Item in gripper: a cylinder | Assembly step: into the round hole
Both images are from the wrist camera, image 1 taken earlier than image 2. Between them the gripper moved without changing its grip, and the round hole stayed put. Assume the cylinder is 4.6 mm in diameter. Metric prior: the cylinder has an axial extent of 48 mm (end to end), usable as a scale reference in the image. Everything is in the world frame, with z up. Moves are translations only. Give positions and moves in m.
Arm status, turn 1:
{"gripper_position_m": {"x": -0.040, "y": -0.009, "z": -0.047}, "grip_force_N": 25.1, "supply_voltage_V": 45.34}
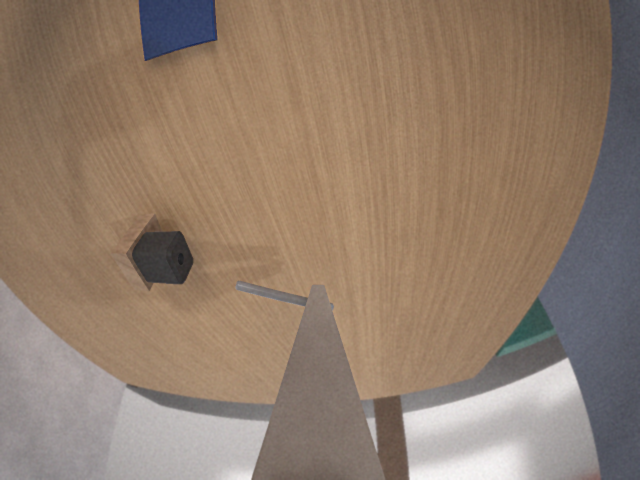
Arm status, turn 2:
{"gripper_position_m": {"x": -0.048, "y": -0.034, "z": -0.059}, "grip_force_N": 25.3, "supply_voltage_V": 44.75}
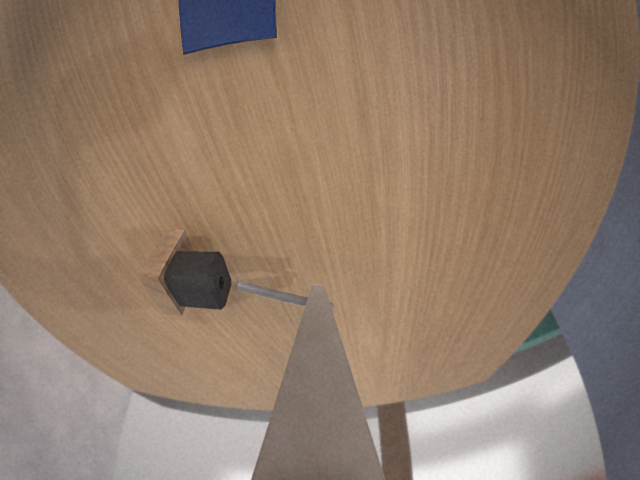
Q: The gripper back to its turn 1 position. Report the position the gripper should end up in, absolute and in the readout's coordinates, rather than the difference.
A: {"x": -0.040, "y": -0.009, "z": -0.047}
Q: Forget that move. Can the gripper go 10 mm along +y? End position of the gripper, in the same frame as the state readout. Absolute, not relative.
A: {"x": -0.048, "y": -0.024, "z": -0.059}
